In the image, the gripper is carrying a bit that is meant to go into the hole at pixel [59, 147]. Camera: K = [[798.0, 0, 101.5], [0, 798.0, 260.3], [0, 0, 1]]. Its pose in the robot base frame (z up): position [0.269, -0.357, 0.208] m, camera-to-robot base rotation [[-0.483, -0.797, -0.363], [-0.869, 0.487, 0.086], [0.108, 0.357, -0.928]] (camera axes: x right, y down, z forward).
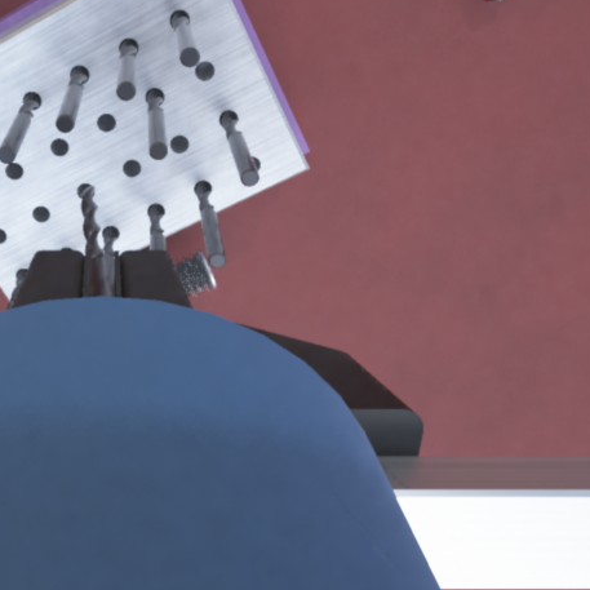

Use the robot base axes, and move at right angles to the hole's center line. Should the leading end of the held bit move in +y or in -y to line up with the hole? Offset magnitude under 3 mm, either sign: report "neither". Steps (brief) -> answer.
Move right ≈ -7.9 mm, along [-0.67, -0.73, 0.13]
Move away from the camera ≈ 1.3 mm, along [-0.74, 0.66, -0.11]
y: -7.9 × -0.73 + 1.3 × 0.66 = 6.6 mm
Answer: +y

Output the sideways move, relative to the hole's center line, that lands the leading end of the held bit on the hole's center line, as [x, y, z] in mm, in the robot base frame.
[4.3, 6.7, -1.2]

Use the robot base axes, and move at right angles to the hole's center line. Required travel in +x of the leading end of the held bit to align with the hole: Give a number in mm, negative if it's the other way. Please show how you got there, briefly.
Move right ≈ -7.9 mm, along [-0.67, -0.73, 0.13]
Move away from the camera ≈ 1.3 mm, along [-0.74, 0.66, -0.11]
x: -7.9 × -0.67 + 1.3 × -0.74 = 4.3 mm
Answer: 4.3

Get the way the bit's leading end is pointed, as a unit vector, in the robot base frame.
[0.13, -0.12, -0.98]

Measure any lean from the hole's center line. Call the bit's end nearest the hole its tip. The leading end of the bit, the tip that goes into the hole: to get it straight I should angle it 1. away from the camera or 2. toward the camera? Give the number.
1

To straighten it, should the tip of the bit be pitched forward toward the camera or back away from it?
The tip should be pitched back away from the camera.

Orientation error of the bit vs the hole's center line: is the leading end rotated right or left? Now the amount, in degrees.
7° left

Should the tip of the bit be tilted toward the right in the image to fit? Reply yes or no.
yes

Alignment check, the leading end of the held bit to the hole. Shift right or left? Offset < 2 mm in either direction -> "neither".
left
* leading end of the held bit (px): (88, 191)
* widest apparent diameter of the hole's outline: 19 px
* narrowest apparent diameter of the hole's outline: 18 px
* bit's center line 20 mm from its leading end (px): (93, 241)
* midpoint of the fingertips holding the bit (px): (101, 301)
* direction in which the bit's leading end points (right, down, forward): [-0.06, -0.51, 0.86]
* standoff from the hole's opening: 26.6 mm
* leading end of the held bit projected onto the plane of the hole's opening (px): (94, 150)
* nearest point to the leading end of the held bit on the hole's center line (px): (47, 188)
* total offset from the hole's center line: 8.1 mm
